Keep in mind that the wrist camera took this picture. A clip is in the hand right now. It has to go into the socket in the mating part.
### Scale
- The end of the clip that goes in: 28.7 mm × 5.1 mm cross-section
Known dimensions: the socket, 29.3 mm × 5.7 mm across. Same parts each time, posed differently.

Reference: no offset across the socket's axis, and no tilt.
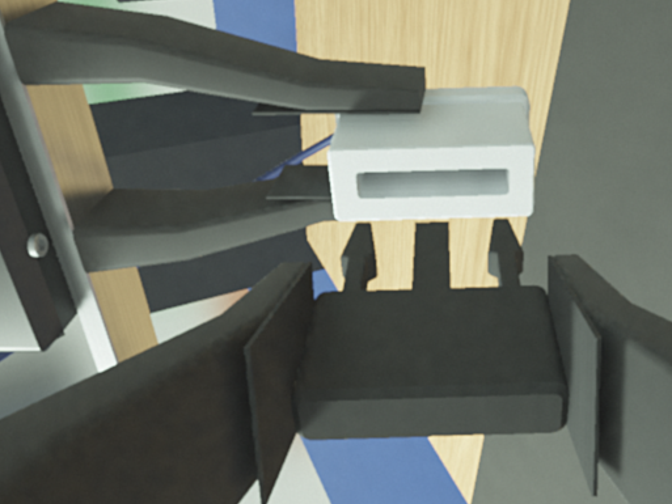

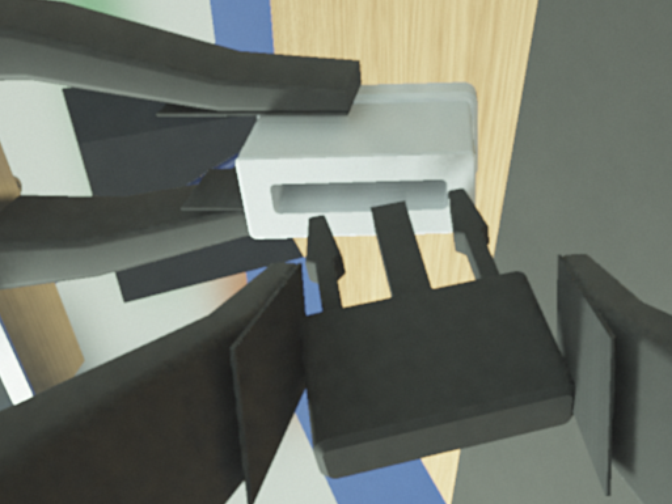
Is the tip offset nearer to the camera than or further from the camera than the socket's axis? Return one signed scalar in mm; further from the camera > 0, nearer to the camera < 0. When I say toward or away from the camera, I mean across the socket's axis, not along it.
0.5

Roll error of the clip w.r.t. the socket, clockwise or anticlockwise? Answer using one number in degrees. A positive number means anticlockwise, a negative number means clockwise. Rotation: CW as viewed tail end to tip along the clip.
3.4

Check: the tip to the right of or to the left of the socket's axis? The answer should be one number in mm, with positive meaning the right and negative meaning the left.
5.2

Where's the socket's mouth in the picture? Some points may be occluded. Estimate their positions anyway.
(359, 197)

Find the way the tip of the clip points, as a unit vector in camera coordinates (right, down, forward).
[-0.24, -0.66, 0.71]

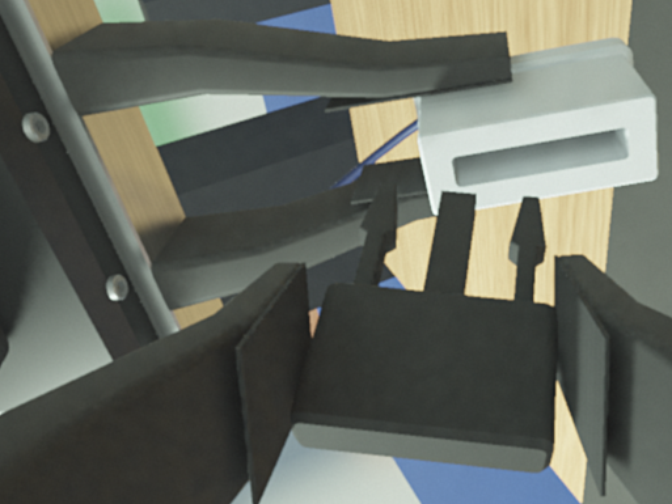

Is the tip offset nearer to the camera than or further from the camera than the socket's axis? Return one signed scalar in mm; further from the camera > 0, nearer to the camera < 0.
2.3

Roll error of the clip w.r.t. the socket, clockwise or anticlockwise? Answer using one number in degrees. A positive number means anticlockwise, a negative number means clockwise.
-11.8

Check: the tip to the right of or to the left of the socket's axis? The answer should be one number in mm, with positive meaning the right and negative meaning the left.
-14.3

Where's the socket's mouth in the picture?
(540, 158)

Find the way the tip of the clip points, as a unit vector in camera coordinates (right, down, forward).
[0.11, -0.75, 0.66]

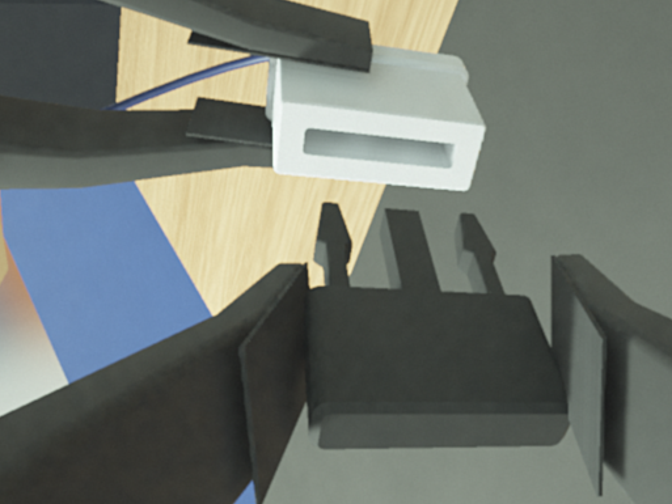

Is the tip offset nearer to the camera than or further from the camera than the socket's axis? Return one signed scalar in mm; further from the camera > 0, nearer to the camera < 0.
0.0

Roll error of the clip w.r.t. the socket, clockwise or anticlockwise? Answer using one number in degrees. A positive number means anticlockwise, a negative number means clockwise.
0.0

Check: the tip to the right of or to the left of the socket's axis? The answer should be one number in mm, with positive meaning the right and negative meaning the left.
0.0

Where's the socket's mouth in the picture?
(381, 149)

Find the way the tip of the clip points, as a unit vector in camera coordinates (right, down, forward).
[-0.20, -0.62, 0.76]

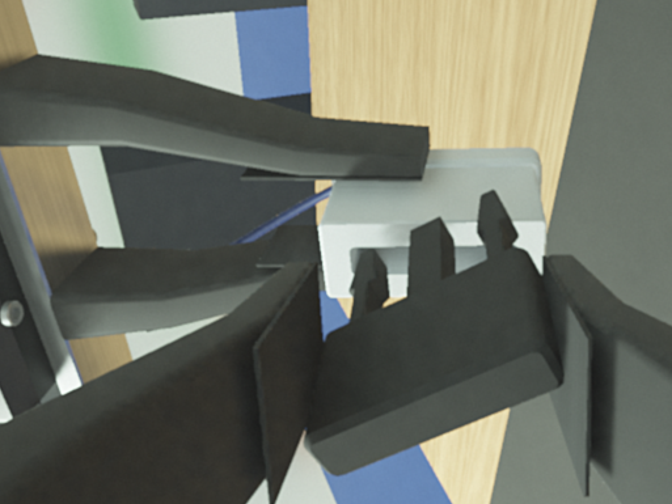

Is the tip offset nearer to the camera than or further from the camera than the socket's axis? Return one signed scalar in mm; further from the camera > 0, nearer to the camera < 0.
-5.9

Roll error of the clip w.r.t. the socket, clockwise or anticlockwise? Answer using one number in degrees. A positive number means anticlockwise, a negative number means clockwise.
26.8

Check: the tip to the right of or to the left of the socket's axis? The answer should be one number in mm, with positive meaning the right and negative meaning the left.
-0.5

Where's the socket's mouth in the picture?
(434, 260)

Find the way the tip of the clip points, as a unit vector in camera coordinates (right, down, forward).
[-0.02, -0.53, 0.85]

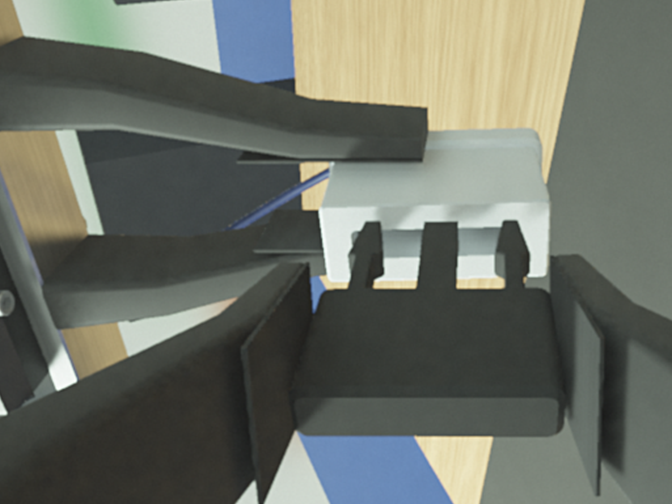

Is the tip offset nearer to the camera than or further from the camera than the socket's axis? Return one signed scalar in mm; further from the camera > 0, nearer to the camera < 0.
-2.6

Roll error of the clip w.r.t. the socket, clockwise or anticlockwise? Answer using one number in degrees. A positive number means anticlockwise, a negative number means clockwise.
0.0

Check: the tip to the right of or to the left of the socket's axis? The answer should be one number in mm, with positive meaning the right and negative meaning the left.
0.8

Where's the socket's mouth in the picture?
(436, 242)

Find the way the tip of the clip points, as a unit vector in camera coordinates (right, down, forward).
[0.02, -0.53, 0.85]

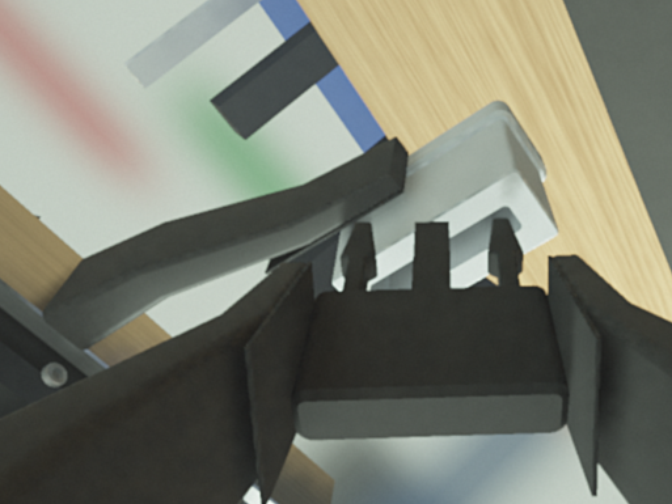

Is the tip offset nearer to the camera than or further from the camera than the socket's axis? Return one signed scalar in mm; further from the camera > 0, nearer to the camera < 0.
-6.2

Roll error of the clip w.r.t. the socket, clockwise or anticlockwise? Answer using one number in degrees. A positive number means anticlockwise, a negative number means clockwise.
-32.2

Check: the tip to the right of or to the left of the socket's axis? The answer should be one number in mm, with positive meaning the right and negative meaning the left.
-1.8

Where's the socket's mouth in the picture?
(444, 258)

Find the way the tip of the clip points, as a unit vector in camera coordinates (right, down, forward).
[-0.02, -0.53, 0.85]
